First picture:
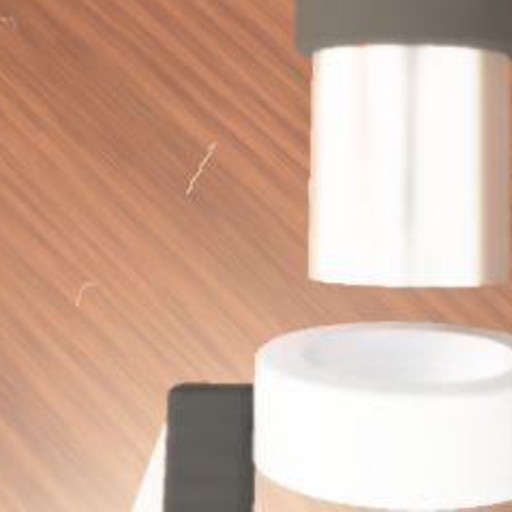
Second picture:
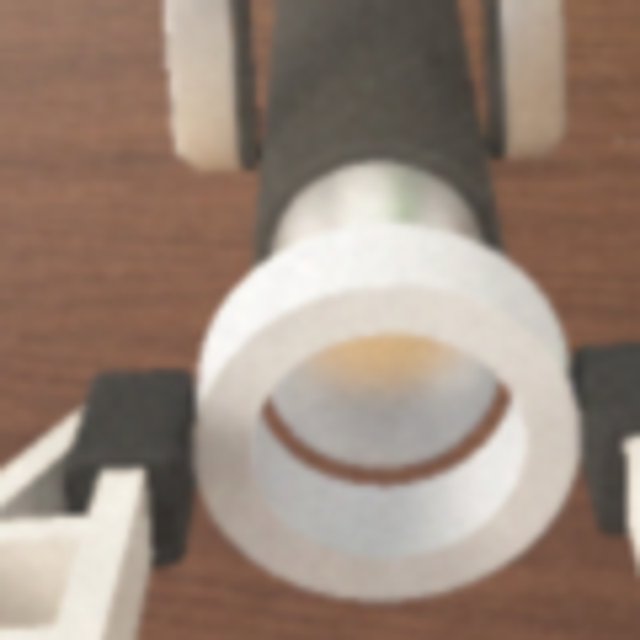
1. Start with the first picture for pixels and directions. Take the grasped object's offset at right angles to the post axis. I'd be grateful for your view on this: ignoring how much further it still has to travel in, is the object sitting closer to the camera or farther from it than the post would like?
closer

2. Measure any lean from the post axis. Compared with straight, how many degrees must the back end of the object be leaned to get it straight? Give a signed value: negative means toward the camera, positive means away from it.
-6°

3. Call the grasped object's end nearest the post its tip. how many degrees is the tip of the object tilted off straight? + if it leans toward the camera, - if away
+6°

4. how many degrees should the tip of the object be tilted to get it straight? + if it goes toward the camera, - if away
-6°
